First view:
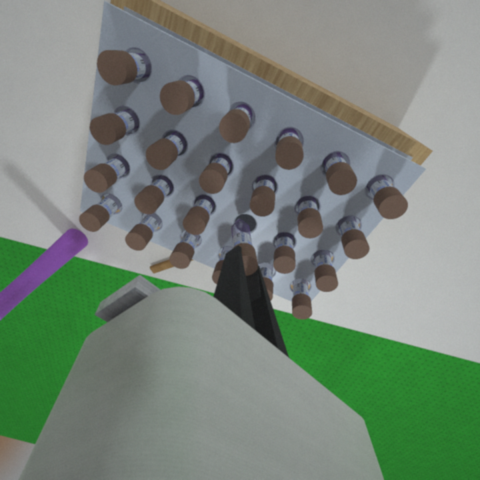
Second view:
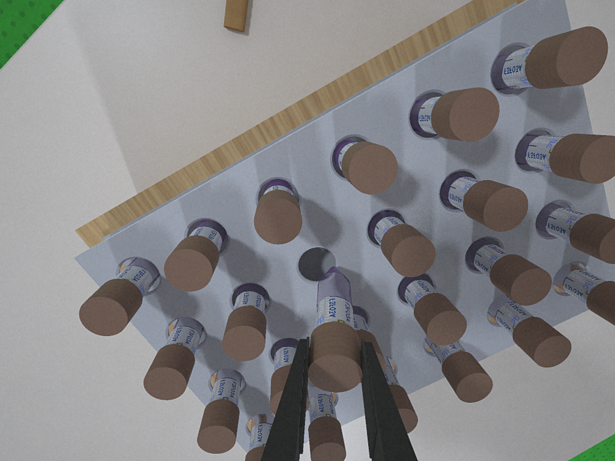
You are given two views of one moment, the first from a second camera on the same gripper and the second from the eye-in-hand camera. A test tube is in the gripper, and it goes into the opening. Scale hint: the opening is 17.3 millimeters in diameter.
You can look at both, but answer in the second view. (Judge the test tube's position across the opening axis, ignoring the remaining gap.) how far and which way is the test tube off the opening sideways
7 mm right

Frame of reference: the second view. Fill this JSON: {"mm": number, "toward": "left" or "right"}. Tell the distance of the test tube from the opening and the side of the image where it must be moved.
{"mm": 7, "toward": "left"}

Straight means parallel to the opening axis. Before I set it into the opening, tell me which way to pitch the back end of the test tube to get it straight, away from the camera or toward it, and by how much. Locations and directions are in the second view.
Toward the camera by 6°

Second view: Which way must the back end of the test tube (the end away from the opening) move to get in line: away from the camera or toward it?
Toward it

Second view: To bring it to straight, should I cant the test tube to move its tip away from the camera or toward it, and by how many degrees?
Tip away from the camera, 6°

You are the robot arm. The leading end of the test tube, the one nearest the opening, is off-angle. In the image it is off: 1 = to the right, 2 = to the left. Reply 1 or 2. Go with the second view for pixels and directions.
1

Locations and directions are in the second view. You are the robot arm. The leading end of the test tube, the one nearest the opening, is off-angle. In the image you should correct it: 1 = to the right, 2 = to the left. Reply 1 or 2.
2

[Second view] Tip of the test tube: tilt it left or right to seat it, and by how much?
Left by 10°
